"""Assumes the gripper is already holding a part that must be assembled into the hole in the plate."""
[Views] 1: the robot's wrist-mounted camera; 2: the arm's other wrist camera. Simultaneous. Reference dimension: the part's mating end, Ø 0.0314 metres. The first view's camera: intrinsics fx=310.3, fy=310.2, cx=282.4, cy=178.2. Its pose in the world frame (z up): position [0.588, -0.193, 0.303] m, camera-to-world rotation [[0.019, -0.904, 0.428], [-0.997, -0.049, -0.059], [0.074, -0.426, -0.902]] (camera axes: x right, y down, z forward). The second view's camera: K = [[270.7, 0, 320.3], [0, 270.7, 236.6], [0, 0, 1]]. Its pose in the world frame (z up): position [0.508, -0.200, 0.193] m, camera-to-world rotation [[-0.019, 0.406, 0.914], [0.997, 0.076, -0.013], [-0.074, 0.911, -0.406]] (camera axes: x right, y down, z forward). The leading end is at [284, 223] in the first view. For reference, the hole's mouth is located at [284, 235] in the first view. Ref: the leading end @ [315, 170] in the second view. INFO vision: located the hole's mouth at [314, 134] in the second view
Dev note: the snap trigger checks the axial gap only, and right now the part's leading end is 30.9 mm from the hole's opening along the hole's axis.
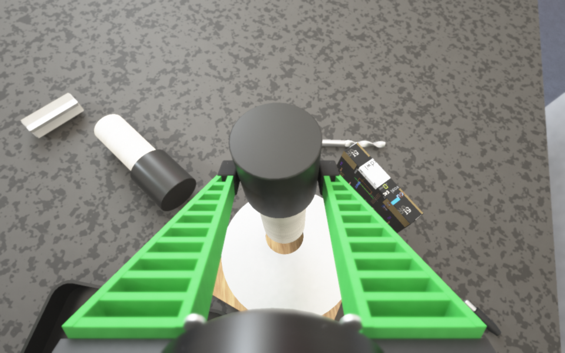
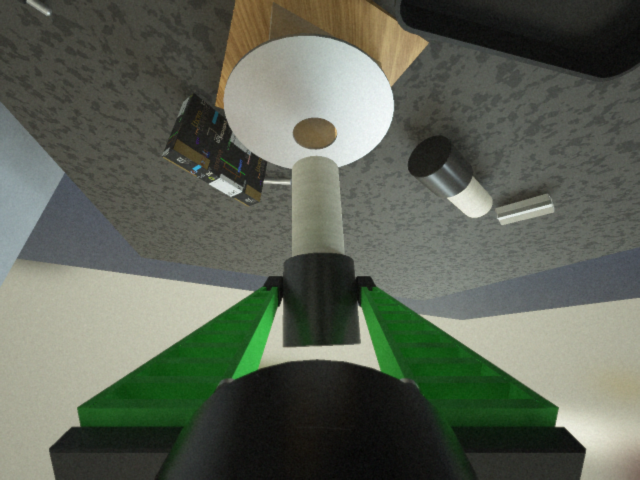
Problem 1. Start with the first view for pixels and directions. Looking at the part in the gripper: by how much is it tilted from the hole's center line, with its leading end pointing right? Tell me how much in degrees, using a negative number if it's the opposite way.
+1.7
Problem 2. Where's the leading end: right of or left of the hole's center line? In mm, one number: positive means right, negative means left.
0
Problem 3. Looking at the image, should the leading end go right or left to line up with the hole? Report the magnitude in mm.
0 mm
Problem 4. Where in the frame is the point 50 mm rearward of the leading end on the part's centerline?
[281, 195]
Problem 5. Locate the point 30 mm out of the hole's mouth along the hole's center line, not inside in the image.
[284, 223]
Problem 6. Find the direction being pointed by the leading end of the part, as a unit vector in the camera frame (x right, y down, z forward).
[0.04, 0.47, 0.88]
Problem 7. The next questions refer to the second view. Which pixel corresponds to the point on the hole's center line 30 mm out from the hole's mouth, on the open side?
[315, 169]
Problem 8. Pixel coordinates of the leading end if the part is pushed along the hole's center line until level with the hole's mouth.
[315, 134]
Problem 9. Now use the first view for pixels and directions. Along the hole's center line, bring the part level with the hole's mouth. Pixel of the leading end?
[284, 235]
